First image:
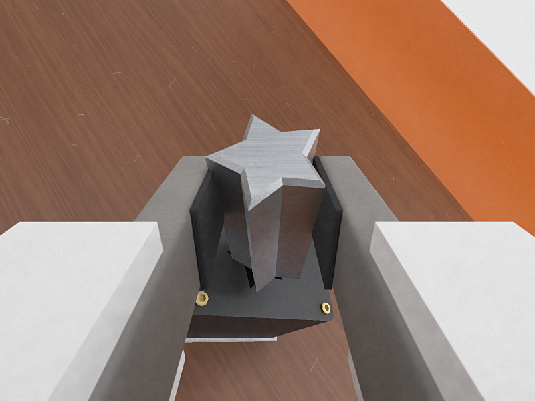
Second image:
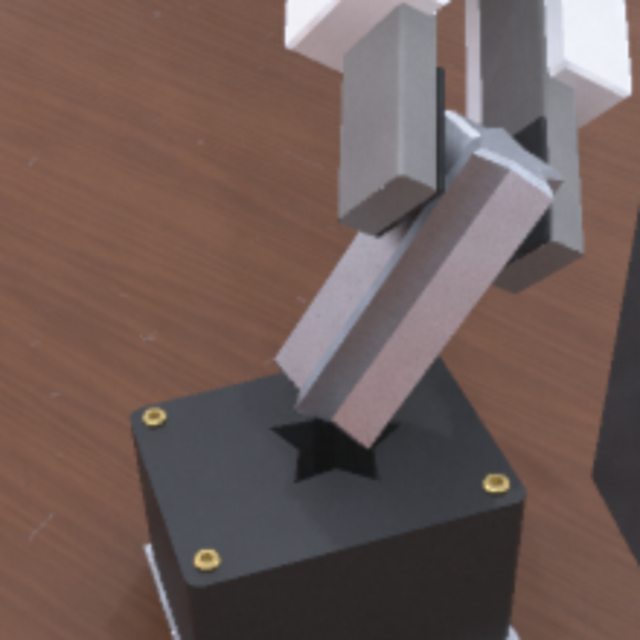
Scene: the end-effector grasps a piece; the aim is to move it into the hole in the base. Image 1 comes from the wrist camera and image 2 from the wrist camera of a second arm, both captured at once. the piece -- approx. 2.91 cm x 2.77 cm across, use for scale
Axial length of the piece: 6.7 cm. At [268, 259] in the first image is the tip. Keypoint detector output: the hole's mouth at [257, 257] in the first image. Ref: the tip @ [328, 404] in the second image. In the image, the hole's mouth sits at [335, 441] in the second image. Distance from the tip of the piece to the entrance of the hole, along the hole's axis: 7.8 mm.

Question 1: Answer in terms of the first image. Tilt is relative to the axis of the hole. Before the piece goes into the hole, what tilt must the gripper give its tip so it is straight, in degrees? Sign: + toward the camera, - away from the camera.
+30°
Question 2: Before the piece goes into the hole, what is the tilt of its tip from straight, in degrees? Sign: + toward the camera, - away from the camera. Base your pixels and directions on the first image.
-30°
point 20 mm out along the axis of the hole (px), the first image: [285, 239]
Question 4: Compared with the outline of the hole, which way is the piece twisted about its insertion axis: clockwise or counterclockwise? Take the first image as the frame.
It's twisted clockwise.
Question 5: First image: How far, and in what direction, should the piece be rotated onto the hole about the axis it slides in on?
5 degrees counterclockwise
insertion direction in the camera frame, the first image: [-0.57, 0.47, 0.67]
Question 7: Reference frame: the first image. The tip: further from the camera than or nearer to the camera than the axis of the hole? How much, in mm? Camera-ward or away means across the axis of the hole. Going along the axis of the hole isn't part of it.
nearer, 2 mm
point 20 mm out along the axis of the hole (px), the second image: [334, 373]
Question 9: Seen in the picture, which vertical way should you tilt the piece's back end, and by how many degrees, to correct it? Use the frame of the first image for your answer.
Down, 18°
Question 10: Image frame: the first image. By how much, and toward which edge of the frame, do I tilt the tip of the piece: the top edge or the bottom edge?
18° toward the top edge
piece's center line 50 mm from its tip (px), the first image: [269, 193]
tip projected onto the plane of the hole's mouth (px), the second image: [329, 429]
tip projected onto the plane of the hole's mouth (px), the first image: [258, 265]
